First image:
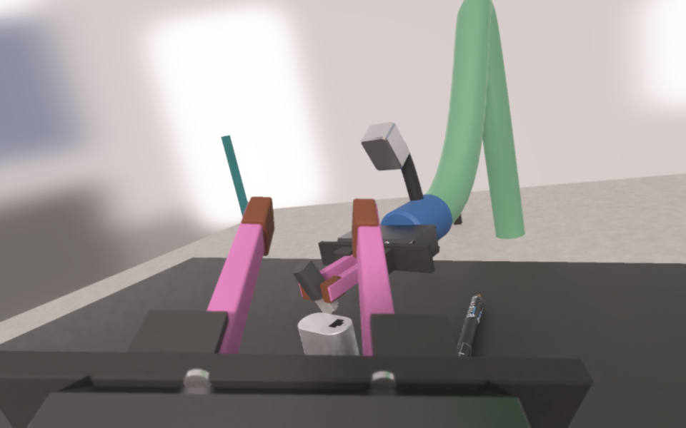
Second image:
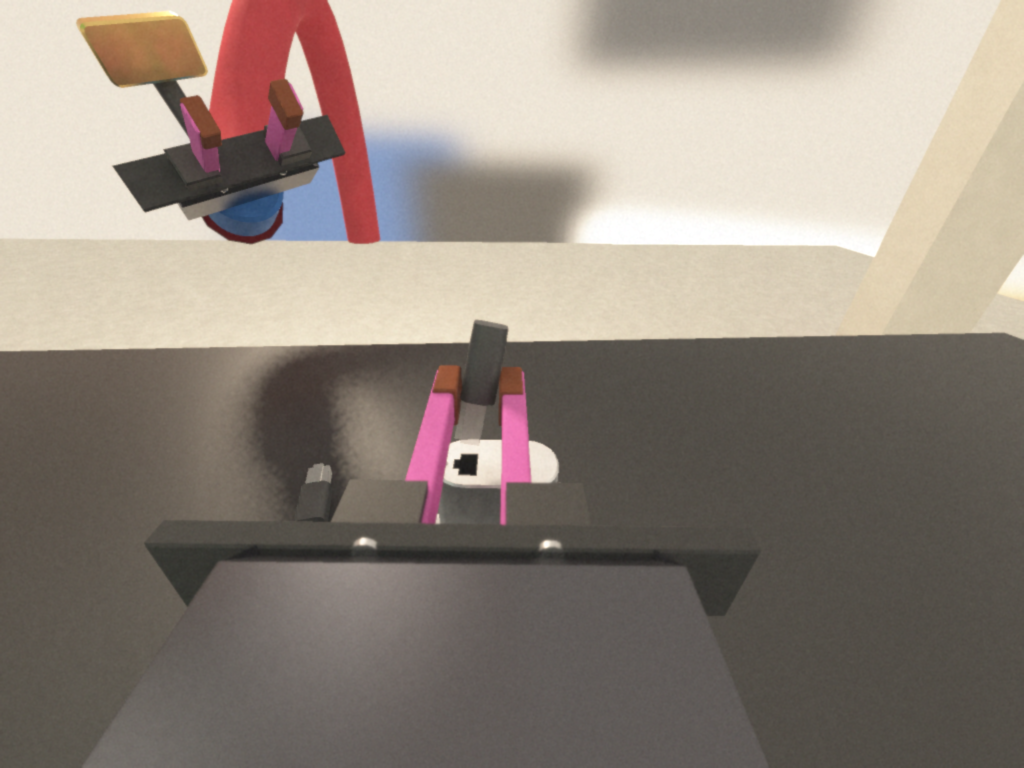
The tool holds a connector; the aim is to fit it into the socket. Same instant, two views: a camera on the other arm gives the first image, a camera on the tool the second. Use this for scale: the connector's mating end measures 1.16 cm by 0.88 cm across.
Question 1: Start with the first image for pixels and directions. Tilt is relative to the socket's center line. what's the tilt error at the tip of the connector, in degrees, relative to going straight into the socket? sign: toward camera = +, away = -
-5°
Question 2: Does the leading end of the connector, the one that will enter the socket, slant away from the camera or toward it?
away
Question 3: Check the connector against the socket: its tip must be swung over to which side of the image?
Left
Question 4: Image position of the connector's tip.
(331, 308)
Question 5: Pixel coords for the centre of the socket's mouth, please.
(336, 323)
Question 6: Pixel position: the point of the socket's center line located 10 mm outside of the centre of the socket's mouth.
(333, 311)
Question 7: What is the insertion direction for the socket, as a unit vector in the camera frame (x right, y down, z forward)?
[0.21, 0.96, 0.21]
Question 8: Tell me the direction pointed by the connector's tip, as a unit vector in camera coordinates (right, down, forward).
[0.50, 0.81, 0.31]
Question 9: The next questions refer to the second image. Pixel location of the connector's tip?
(470, 438)
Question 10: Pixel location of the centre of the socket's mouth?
(468, 464)
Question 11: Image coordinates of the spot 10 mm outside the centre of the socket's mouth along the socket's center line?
(467, 443)
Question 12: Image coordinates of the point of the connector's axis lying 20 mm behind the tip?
(480, 384)
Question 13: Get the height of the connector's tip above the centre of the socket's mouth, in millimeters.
11.8
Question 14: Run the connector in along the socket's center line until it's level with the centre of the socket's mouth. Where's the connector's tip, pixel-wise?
(471, 463)
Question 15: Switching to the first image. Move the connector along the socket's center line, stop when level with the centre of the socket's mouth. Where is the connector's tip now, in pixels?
(334, 323)
